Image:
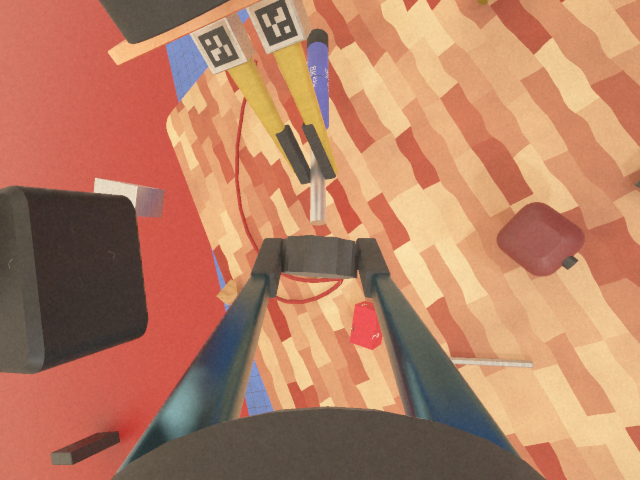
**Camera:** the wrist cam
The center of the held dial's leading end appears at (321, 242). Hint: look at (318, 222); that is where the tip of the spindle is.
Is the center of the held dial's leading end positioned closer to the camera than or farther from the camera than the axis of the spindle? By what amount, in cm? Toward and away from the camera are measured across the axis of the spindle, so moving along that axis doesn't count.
closer, 0.83 cm
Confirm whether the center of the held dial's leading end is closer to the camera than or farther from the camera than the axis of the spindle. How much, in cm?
closer, 0.83 cm
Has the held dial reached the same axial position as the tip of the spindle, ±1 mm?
no
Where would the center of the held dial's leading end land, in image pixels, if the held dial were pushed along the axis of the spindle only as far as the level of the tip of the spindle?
(321, 217)
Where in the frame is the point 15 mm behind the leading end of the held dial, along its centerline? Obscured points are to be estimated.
(318, 274)
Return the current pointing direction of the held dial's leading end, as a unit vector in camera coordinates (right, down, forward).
[0.07, -0.98, 0.16]
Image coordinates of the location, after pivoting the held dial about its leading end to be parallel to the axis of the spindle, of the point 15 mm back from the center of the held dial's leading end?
(321, 274)
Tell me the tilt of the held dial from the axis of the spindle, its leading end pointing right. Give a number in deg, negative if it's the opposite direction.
+4
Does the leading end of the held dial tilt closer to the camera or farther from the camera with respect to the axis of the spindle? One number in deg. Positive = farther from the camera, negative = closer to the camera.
-7
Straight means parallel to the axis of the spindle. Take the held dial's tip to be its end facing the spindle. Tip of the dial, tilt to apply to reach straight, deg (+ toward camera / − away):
-7°
